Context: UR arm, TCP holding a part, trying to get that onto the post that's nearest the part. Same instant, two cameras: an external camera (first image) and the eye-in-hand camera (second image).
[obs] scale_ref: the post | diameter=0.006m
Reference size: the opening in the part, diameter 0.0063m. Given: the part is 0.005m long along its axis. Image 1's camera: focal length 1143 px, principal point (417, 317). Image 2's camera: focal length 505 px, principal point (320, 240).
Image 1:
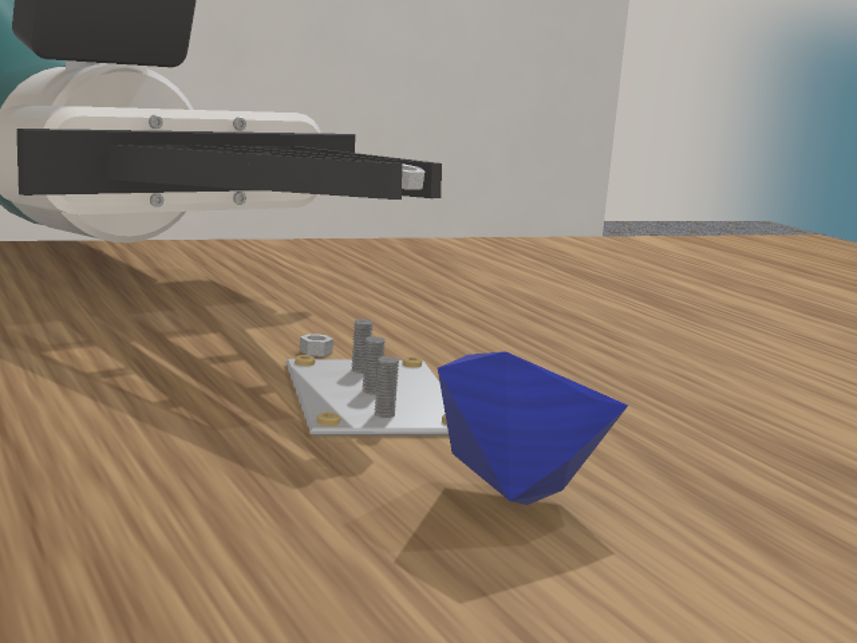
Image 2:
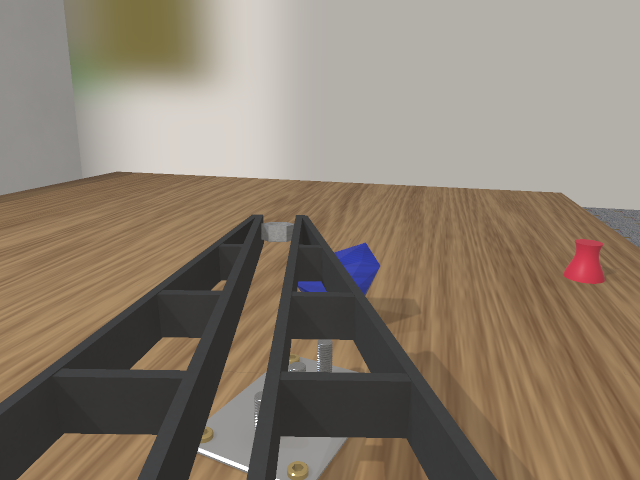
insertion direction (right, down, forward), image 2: [-0.01, 0.97, 0.26]
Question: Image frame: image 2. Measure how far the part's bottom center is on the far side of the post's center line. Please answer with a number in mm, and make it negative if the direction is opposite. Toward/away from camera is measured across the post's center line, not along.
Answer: 0.6
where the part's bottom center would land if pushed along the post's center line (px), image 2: (279, 365)
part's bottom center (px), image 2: (278, 239)
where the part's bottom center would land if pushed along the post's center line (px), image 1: (393, 336)
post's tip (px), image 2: (297, 365)
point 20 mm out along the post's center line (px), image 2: (297, 311)
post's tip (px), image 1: (375, 338)
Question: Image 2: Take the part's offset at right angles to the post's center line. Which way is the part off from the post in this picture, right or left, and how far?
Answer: Left, 6.3 mm
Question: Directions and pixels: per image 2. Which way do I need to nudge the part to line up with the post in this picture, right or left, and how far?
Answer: Right, 6.3 mm
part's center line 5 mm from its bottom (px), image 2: (278, 224)
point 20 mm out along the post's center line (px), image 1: (380, 271)
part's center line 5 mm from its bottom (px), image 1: (406, 168)
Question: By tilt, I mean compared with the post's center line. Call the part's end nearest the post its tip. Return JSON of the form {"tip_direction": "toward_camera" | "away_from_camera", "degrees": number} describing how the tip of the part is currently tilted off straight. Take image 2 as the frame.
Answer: {"tip_direction": "toward_camera", "degrees": 6}
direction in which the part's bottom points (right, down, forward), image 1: [-0.14, 0.94, 0.31]
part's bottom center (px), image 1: (404, 185)
